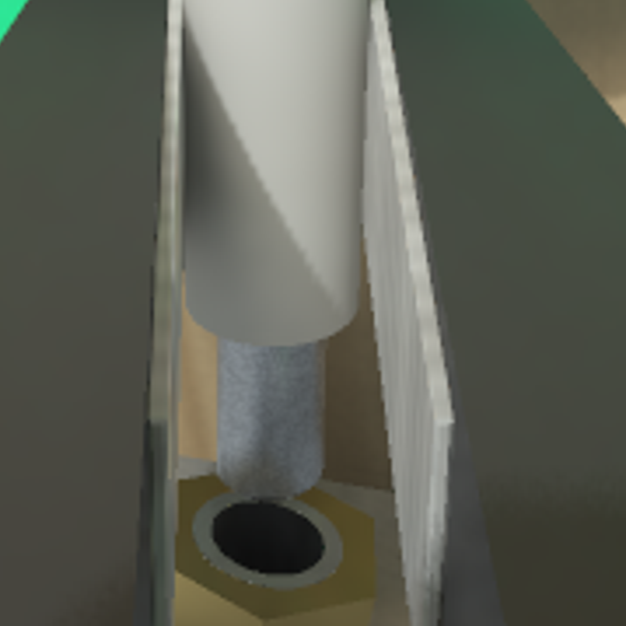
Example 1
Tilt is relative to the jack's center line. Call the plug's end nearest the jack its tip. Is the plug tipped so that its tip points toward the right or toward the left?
Its tip points toward the right.

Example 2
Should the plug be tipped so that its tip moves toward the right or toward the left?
Its tip should move toward the left.

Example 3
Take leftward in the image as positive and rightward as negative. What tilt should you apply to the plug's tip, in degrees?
10°

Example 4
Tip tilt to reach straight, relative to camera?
2° toward the camera.

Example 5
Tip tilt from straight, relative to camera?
2° away from the camera.

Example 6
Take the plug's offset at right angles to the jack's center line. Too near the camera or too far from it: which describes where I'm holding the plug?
Too far from it.
